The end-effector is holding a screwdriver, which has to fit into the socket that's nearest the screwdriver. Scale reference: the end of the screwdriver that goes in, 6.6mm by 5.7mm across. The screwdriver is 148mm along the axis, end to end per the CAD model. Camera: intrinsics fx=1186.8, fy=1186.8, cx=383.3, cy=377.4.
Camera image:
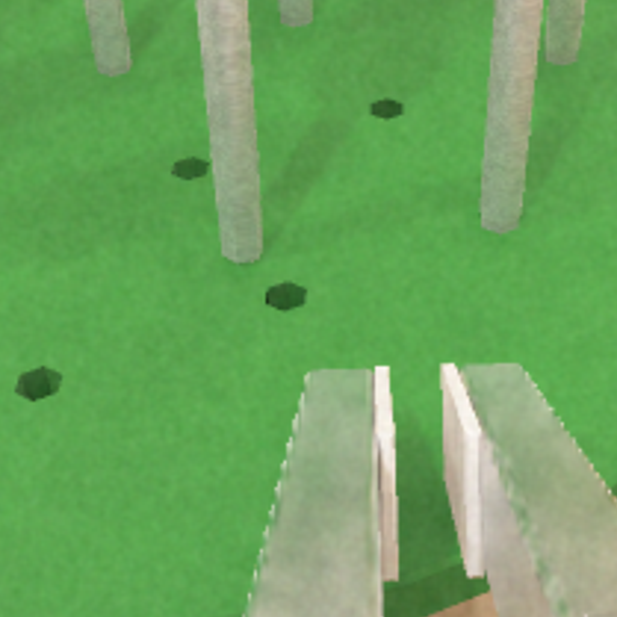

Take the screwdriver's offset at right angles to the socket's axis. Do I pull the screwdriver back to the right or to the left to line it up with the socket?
right

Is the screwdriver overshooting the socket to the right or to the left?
left

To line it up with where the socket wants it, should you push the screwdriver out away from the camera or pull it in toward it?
Pull in

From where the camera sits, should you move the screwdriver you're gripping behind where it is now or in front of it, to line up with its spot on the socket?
In front
